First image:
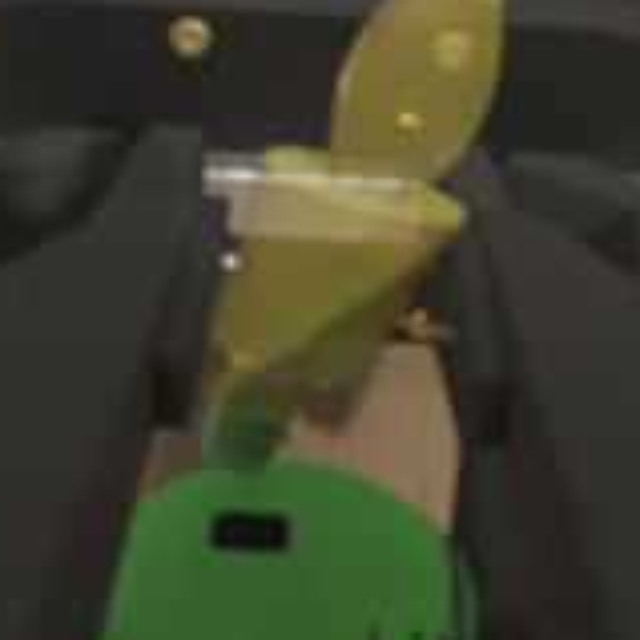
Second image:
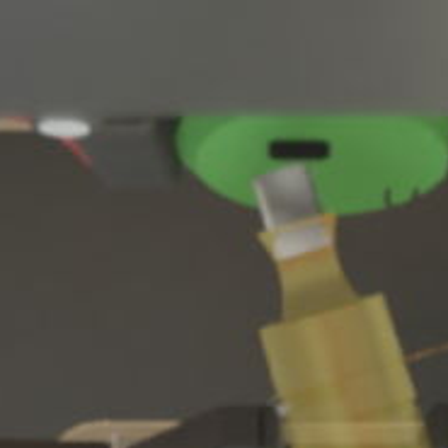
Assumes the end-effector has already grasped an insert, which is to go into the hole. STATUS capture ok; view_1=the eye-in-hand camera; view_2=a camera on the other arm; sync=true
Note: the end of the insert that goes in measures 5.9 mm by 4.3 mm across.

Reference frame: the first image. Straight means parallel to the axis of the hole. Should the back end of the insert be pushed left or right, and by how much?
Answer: Left, 14°
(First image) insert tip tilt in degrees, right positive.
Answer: -14
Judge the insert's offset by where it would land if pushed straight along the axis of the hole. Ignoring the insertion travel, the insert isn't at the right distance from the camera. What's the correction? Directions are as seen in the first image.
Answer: Bring it closer to the camera.
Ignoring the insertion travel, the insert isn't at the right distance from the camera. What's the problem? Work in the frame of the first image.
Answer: It's too far from the camera.
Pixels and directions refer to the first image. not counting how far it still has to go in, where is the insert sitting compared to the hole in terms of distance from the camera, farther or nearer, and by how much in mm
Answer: farther, 4.8 mm
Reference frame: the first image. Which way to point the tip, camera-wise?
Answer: Toward the camera.
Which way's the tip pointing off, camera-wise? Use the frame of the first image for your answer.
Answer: Away from the camera.
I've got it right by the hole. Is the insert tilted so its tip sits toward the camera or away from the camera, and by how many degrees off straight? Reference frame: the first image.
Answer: Tip away from the camera, 24°
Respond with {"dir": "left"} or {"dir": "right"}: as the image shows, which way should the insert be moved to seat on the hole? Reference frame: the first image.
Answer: {"dir": "right"}
